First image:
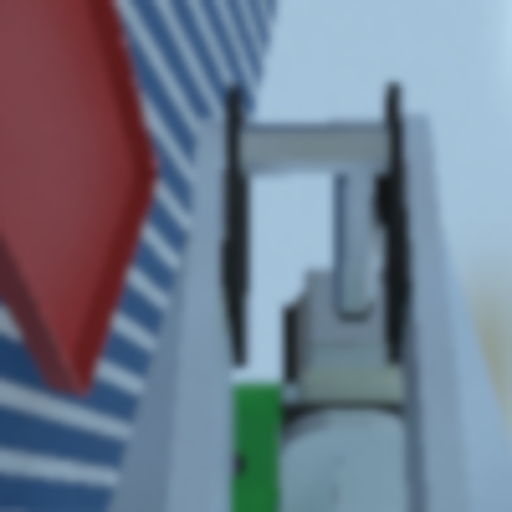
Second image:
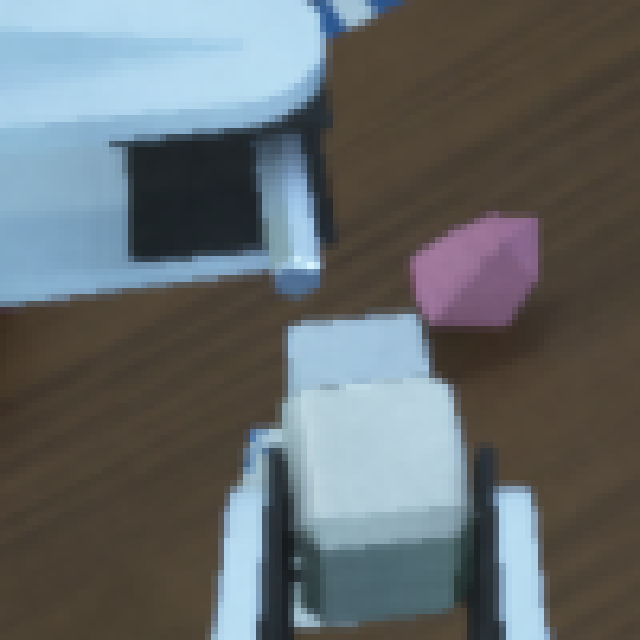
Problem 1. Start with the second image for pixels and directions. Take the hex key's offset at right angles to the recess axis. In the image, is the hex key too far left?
Yes
